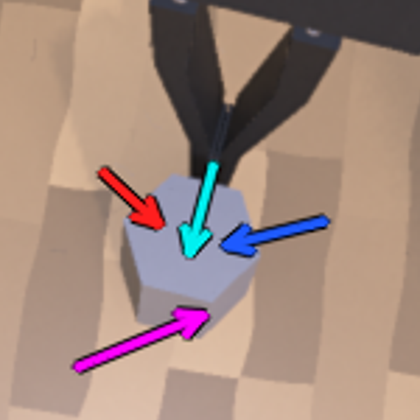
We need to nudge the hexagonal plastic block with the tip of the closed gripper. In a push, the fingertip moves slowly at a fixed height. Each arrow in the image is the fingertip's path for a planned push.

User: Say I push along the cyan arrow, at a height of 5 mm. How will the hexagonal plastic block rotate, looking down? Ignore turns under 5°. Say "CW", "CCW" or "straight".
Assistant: straight
